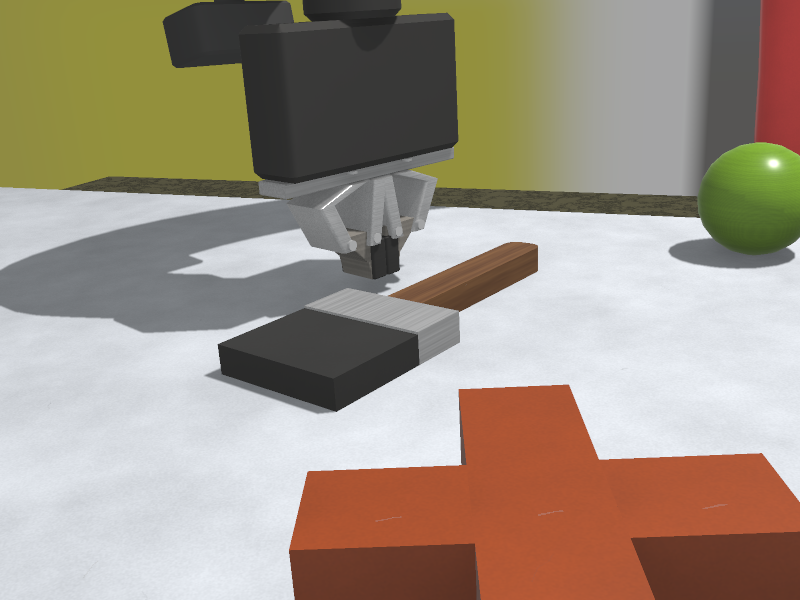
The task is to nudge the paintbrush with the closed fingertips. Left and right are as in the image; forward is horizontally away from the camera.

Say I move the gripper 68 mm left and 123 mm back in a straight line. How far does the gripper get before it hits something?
About 30 mm
